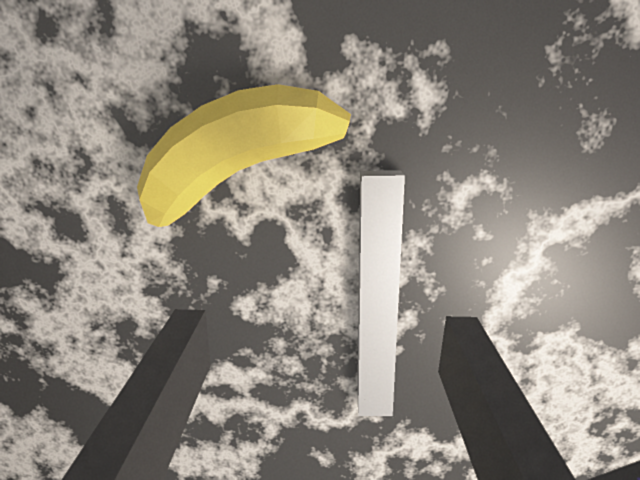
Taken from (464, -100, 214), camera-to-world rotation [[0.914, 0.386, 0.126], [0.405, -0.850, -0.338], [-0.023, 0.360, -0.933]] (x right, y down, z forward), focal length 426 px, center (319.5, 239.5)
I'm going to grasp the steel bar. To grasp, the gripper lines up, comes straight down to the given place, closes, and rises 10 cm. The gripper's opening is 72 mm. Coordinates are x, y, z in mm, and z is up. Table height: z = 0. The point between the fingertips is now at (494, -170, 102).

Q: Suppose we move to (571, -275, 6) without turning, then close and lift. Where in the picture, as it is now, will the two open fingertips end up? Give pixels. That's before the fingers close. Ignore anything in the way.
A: (313, 422) and (428, 426)

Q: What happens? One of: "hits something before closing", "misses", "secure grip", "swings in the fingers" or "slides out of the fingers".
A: misses

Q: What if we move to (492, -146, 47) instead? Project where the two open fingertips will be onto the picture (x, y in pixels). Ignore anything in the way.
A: (259, 214) and (434, 218)

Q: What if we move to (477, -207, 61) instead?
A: (169, 333) and (338, 337)

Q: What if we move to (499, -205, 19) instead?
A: (239, 301) and (377, 304)

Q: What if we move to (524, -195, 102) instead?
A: (269, 423) and (483, 430)

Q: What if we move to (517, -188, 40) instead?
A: (279, 307) and (433, 311)

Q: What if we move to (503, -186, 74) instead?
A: (238, 334) and (424, 339)

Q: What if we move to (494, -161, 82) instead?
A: (232, 284) and (440, 289)
